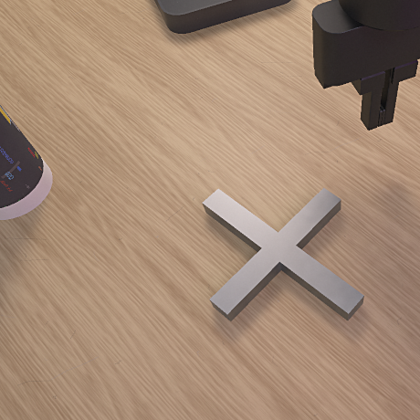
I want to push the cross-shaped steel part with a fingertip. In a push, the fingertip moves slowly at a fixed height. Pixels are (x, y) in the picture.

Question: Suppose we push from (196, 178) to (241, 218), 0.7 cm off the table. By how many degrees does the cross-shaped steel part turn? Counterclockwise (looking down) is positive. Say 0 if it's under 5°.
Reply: 0
